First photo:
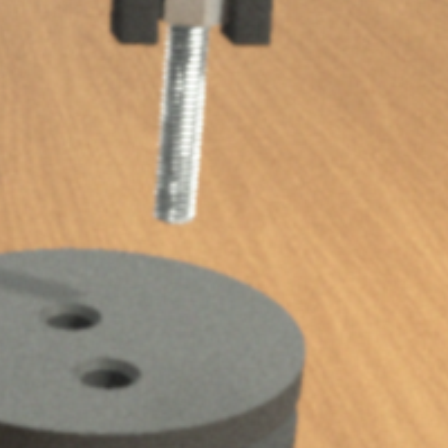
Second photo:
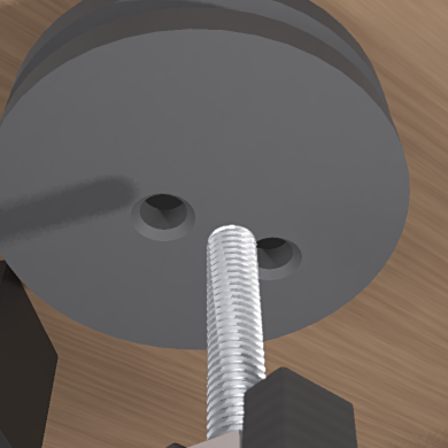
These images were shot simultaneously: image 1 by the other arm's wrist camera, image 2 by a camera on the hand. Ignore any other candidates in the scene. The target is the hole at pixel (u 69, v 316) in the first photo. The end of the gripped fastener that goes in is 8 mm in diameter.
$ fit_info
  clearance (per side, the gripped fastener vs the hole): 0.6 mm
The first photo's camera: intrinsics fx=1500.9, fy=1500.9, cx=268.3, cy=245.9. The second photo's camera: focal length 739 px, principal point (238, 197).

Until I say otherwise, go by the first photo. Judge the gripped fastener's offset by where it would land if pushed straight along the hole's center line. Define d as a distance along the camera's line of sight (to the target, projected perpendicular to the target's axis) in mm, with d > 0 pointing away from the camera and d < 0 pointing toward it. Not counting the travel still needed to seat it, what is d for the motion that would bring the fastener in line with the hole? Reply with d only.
-2
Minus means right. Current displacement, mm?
-19 mm
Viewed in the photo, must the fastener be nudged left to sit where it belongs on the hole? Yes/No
Yes
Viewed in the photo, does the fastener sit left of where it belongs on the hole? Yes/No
No
